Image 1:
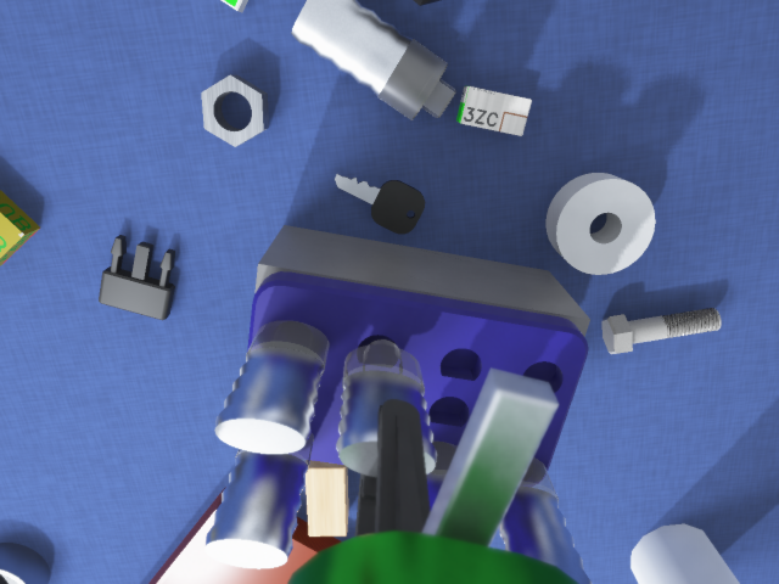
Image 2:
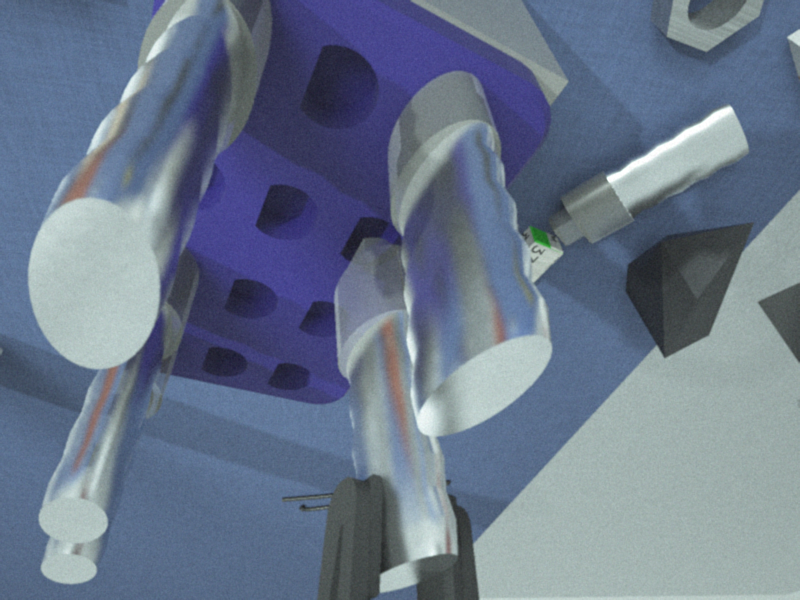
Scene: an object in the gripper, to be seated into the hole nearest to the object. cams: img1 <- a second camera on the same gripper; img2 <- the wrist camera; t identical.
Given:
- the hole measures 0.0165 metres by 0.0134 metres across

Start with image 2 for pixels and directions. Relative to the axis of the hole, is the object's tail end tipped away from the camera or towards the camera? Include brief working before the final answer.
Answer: If it were straight, the object would be seen about 43° from end-on
It's seen about 46° from end-on
Its tail end leans 46 - 43 = 3° away from the camera, so its tip points towards the camera
Final answer: Away

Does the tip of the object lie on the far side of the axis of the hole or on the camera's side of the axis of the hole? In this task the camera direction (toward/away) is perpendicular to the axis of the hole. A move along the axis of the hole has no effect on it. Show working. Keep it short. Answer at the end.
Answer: Image 2: tip at [369, 257], hole at [368, 242]
Image 1: tip at [382, 356], hole at [377, 354]
Let g be the gap along the axis, d the offset away from image 2's camera, and s the offset to the right in image 2
s ≈ 0.3 mm
In image 2 it looks 3.7 mm out along the axis: 0.67 g + 0.75 d = 3.7
In image 1 it looks 1.6 mm across the axis (right is positive): 0.96 d - 0.27 s = 1.6
Solving: g = 3.6 mm, d = 1.8 mm
Final answer: Far side

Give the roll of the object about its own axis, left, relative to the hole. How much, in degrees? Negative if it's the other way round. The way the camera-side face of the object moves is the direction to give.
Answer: 1

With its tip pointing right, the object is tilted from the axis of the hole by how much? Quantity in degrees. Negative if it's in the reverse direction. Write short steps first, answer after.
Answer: Tip at [369, 257]
50 mm back along its center line: [393, 450]
If it were straight, that would be at [371, 446]
The difference has a component of 22.1 px right
At about 5.42 px/mm, that's 22.1 / 5.42 = 4.1 mm
Its tail end leans asin(4.1 / 50) = 5° that way, so its tip points left
Final answer: -5
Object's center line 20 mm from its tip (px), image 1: [383, 378]
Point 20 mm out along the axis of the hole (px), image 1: [377, 379]
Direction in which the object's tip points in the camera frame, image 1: [-0.03, -0.27, 0.96]
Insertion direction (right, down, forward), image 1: [-0.01, -0.36, 0.93]
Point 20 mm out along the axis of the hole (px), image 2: [369, 302]
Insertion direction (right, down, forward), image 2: [-0.05, -0.75, 0.66]
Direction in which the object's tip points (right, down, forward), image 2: [-0.12, -0.77, 0.63]
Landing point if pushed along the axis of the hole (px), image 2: [369, 248]
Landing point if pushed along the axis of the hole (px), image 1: [382, 352]

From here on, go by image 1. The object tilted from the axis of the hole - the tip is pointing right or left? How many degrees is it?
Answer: 1 deg left

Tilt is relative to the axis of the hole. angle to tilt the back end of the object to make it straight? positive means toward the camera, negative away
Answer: -5°

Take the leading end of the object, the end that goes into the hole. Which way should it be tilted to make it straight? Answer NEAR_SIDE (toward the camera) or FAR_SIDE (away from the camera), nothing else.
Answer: NEAR_SIDE
